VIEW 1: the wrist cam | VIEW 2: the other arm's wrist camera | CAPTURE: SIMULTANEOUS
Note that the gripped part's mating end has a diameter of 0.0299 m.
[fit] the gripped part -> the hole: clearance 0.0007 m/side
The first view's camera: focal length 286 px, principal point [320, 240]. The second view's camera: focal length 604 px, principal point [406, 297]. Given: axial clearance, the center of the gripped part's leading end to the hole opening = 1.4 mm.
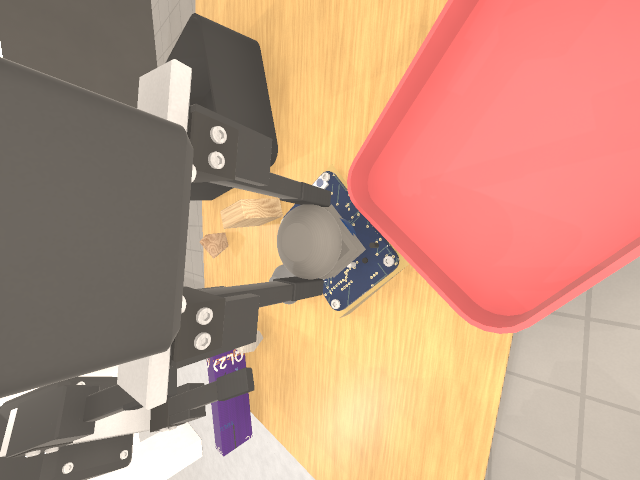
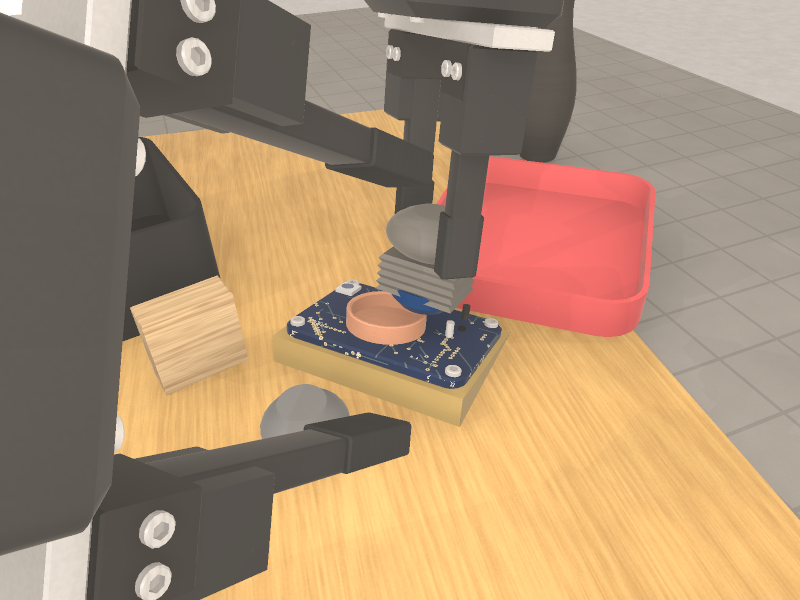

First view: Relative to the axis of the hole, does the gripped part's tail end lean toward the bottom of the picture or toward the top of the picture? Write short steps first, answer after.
Leading end at [338, 240]
30 mm back along its center line: [311, 241]
If it were straight, that would be at [310, 238]
The difference has a component of 2.8 px toward the bottom of the picture
At about 1.83 px/mm, that's 2.8 / 1.83 = 1.5 mm
Its tail end leans asin(1.5 / 30) = 3° that way, so its leading end points toward the top of the picture
So: down
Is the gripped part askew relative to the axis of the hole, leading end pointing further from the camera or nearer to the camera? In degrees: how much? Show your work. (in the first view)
If it were straight, the gripped part would be seen about 31° from end-on
It's seen about 30° from end-on
Its tail end leans 31 - 30 = 1° nearer to the camera, so its leading end points further from the camera
So: further, 1 degree
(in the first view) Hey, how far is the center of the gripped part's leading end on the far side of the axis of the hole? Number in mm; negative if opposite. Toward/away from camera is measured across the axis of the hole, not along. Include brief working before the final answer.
The first view: leading end at [338, 240], hole at [318, 237]
The second view: leading end at [423, 302], hole at [387, 308]
Let g be the gap along the axis, d the offset away from the first view's camera, and s the offset downward in the first view
s ≈ 1.1 mm
In the first view it looks -12.8 mm out along the axis: 0.57 g + 0.82 d = -12.8
In the second view it looks 3.6 mm out along the axis: 0.89 g - 0.17 d - 0.42 s = 3.6
Solving: g = 1.4 mm, d = -16.6 mm
So: -16.6
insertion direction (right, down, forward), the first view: [0.57, 0.04, 0.82]
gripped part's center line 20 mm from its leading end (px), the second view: [429, 262]
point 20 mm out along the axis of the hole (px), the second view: [390, 266]
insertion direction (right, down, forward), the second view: [-0.08, 0.90, 0.43]
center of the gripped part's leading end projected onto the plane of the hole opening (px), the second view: [422, 305]
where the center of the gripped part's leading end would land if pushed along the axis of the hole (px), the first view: [339, 240]
